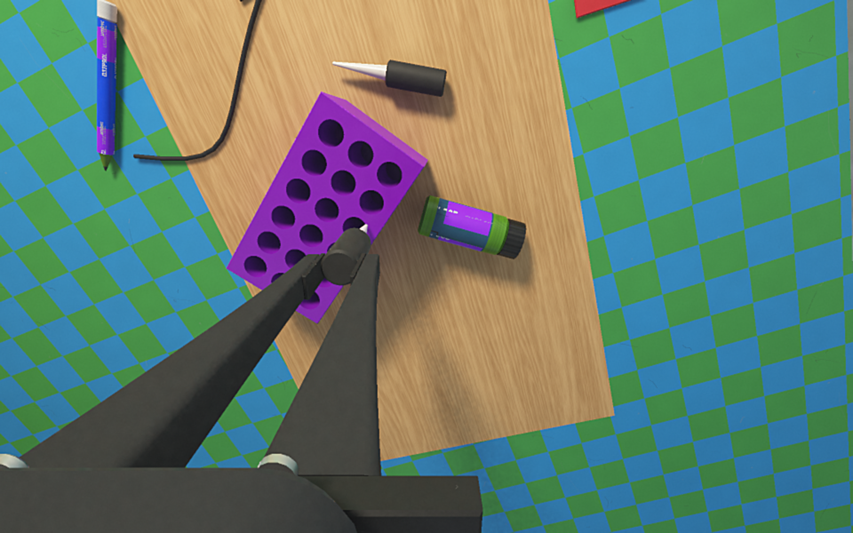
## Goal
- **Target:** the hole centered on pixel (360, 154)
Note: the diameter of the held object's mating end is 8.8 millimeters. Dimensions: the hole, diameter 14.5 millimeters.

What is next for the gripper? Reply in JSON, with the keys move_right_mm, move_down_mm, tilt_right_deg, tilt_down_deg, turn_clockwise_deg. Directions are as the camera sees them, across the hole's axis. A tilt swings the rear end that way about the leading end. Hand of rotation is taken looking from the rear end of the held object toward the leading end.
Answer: {"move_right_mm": -1.3, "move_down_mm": -40.4, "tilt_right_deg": -2, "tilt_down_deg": 0, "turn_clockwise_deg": 0}

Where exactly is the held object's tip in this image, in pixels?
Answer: x=366, y=225

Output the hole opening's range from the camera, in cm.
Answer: 21.7 cm

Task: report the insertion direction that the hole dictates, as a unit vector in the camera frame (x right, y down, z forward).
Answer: [0.04, -0.34, 0.94]

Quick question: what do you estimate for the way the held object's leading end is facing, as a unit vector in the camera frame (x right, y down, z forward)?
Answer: [0.00, -0.35, 0.94]

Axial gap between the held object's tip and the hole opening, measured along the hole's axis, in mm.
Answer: Hard to tell when looking along the axis: about 0 to 16 mm. A side view would settle it.

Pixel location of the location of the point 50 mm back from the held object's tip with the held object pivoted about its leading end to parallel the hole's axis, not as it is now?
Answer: x=345, y=251

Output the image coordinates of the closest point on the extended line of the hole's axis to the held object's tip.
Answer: x=359, y=154

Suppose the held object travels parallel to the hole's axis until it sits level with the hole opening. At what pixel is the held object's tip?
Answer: x=366, y=225
